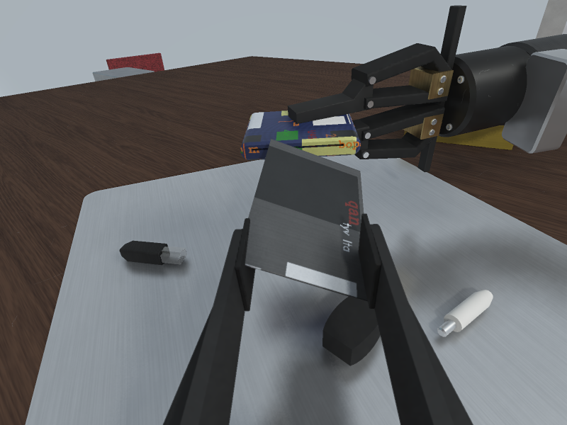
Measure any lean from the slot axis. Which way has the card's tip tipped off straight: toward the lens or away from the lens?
Toward the lens, by 6°.
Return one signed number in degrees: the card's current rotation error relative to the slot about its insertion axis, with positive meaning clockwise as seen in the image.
23
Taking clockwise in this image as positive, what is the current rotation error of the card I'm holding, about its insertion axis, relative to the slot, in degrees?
+23°
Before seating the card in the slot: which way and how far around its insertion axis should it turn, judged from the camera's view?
counterclockwise 23°
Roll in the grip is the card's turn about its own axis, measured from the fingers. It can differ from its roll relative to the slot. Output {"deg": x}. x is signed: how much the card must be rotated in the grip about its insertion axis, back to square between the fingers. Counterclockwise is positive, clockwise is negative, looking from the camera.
{"deg": 23}
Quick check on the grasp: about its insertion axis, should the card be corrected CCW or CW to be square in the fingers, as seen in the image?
CCW
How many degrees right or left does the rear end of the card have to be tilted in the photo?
6° right.
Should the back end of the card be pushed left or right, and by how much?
Right, 6°
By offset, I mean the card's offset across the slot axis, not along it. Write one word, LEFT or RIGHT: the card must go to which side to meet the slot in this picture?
LEFT
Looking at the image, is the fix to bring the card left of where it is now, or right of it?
The fix is to bring it left.
